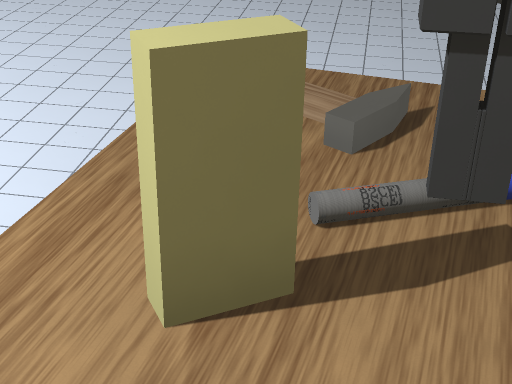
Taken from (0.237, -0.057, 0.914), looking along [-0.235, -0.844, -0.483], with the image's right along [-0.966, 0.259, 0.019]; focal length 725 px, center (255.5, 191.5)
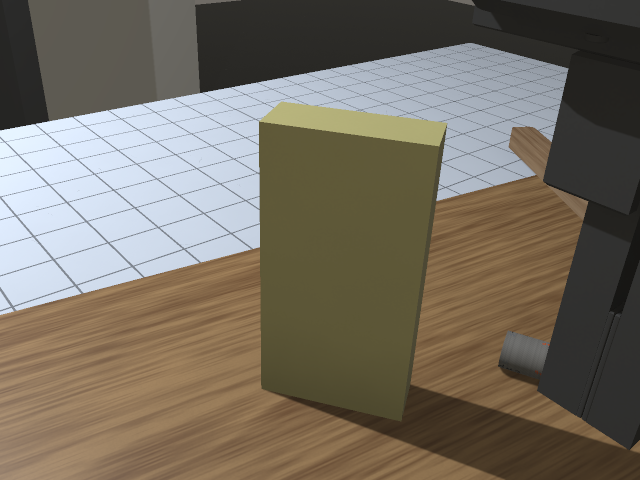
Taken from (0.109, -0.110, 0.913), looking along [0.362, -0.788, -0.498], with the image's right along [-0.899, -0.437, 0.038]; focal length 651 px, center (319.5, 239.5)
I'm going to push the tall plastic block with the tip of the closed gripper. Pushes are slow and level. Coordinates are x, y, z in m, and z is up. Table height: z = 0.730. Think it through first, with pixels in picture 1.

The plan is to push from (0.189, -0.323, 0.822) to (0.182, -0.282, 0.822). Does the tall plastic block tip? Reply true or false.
Center of mass: (220, 175)
Path: (192, 63) to (236, 101)
The push is 0.092 m up, and the edge of the base is 0.011 m past the center of mass.
Tipping takes table friction over about 0.1, and most tables have more.
Answer: true
